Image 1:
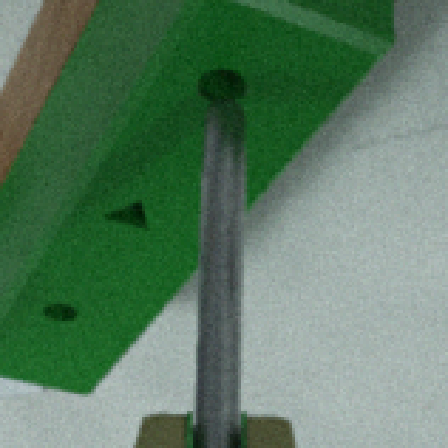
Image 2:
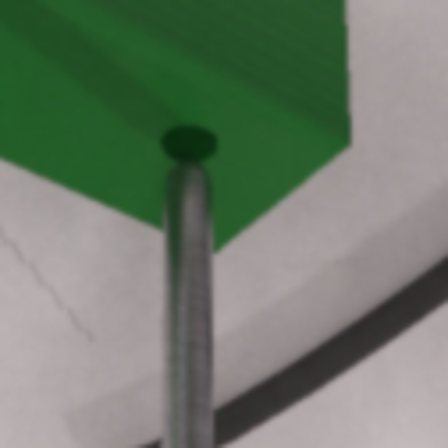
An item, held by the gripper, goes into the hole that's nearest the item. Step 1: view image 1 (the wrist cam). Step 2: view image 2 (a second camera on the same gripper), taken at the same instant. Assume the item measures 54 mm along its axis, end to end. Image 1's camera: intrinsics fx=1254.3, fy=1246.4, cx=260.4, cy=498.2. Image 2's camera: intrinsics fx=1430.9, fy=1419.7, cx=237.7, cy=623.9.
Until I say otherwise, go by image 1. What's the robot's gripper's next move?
It's lined up and straight, so slide it straight in.
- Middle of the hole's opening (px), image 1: x=222, y=87
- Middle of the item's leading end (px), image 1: x=225, y=103
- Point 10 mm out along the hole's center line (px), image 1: x=220, y=156
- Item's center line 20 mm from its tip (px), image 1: x=221, y=246
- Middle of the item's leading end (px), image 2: x=188, y=166
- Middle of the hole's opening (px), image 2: x=188, y=145
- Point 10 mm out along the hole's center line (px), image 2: x=188, y=226
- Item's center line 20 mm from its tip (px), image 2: x=187, y=333
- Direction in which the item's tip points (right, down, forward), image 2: [-0.01, -0.93, 0.36]
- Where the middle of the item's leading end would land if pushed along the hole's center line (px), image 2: x=188, y=147
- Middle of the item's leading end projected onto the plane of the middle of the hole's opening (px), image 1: x=225, y=87
